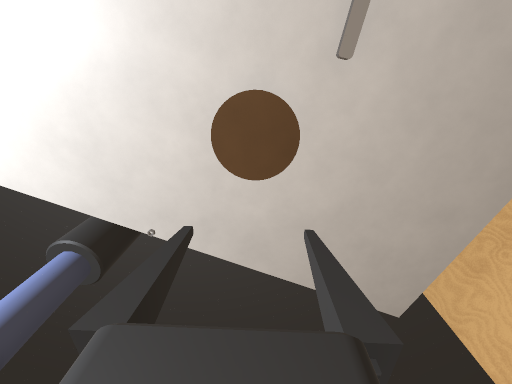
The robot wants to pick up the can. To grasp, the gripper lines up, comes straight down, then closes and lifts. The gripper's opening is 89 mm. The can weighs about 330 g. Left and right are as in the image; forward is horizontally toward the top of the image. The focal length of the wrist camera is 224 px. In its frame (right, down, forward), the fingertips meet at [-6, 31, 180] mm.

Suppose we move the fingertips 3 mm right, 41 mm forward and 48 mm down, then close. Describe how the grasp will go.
It slips out as the fingers close.
